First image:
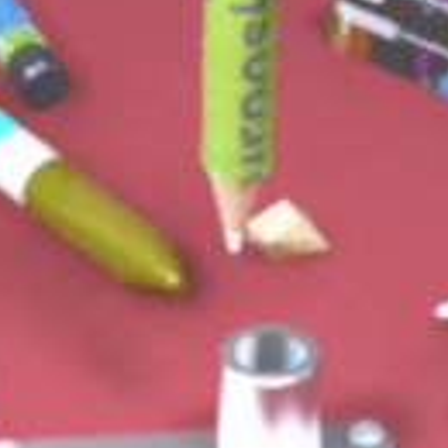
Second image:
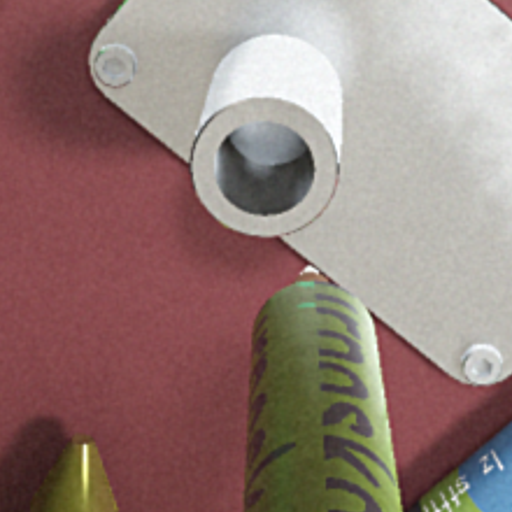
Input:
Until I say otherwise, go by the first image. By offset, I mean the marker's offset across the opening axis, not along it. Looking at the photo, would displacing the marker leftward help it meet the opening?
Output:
No
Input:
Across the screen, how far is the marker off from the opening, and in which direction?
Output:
7.5 mm to the left
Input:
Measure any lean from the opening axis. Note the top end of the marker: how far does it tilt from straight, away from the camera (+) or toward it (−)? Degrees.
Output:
-5°
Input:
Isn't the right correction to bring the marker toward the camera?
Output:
No
